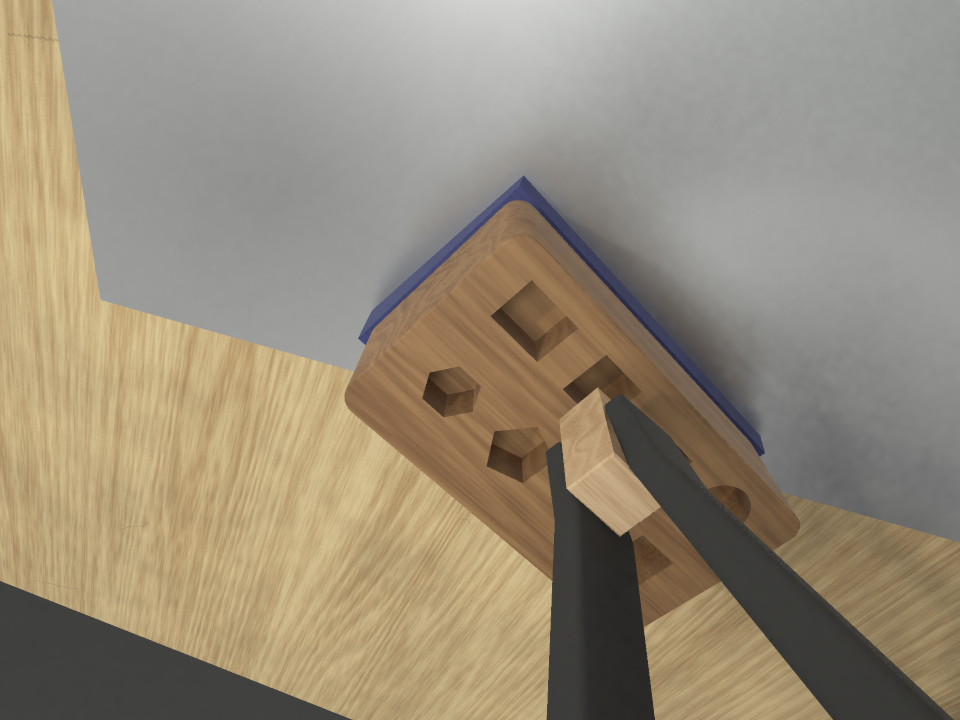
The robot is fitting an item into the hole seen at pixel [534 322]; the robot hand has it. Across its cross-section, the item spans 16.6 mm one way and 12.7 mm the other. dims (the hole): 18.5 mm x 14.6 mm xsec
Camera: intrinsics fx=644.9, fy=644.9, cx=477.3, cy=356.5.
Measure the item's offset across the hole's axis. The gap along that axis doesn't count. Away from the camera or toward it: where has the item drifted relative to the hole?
Away from it

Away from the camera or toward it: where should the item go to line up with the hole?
Toward it

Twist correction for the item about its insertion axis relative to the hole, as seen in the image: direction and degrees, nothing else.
clockwise 2°

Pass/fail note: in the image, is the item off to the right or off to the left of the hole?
Off to the right

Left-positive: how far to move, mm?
11.5 mm

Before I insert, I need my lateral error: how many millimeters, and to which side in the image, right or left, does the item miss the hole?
11.5 mm, right

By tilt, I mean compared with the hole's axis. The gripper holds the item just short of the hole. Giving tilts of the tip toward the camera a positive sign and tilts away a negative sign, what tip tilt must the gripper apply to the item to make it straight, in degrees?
+3°

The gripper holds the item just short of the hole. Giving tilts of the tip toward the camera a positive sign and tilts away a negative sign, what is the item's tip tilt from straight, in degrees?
-3°
